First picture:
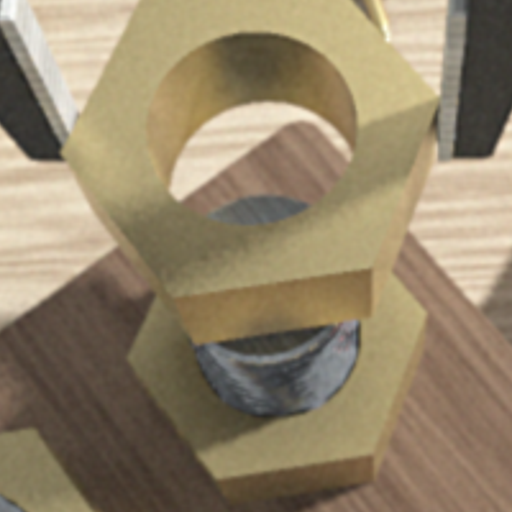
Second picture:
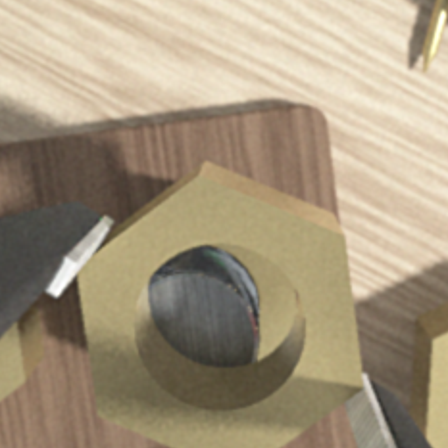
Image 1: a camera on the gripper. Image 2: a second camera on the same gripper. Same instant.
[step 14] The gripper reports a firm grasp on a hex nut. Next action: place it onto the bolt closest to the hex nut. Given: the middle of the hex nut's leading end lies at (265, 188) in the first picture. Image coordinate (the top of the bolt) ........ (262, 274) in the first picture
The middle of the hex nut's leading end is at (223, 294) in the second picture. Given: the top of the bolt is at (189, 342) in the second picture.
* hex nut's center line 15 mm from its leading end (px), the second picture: (220, 318)
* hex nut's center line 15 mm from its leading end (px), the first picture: (255, 143)
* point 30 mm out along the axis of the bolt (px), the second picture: (178, 397)

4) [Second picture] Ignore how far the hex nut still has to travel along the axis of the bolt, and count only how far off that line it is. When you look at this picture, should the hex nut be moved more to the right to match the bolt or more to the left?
left

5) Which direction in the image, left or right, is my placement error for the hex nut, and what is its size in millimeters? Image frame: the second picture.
Right, 5.6 mm
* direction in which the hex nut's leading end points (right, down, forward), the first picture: [0.01, 0.40, 0.92]

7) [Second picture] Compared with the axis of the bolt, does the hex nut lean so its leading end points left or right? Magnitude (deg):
1° right
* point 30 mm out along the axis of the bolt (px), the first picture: (240, 183)
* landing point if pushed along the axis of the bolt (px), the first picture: (267, 198)
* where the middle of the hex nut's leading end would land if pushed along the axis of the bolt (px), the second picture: (223, 290)

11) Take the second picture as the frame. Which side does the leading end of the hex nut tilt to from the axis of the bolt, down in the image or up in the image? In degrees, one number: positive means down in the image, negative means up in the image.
-1

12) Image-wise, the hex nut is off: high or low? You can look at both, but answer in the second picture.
High

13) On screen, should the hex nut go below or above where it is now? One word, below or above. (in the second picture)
below
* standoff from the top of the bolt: 3.4 mm
